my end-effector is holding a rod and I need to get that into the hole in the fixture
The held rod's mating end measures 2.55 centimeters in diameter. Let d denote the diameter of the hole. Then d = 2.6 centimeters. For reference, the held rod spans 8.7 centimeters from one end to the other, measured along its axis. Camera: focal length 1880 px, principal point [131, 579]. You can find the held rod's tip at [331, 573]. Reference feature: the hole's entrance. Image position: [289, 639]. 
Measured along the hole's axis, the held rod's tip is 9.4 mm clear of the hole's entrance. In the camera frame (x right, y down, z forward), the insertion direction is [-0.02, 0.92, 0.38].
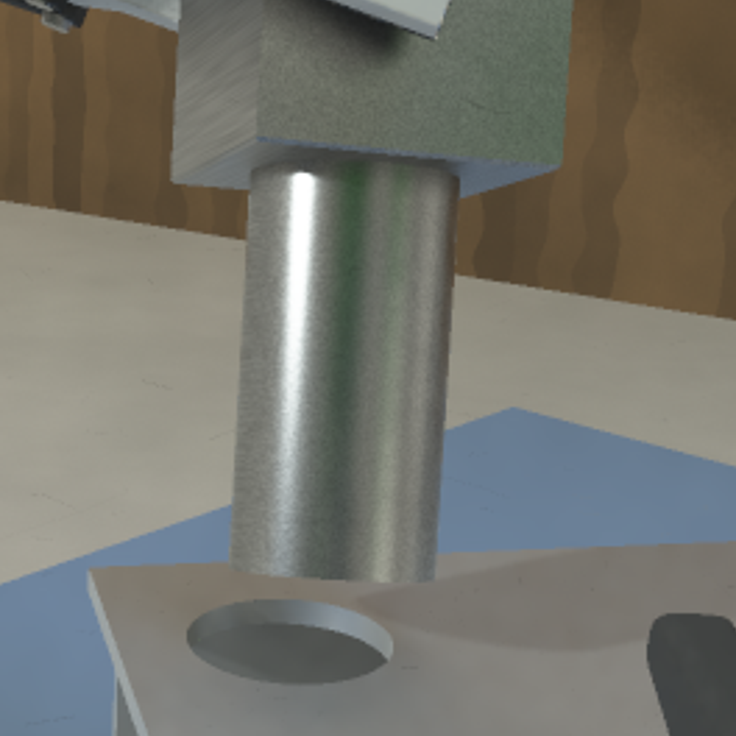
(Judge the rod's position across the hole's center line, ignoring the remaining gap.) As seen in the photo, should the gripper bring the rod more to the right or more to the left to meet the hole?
It should bring it more to the left.
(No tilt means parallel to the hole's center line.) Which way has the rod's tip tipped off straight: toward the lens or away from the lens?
Toward the lens, by 19°.
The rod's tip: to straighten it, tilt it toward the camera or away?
Away, by 19°.
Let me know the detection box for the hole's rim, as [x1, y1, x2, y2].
[186, 598, 392, 684]
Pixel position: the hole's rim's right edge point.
[393, 646]
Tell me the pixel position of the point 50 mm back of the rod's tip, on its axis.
[355, 164]
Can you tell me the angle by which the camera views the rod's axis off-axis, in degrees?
87°
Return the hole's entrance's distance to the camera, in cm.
23.7 cm
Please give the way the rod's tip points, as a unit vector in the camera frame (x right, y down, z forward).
[-0.05, 1.00, 0.06]
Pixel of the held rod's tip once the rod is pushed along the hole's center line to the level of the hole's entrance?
[326, 642]
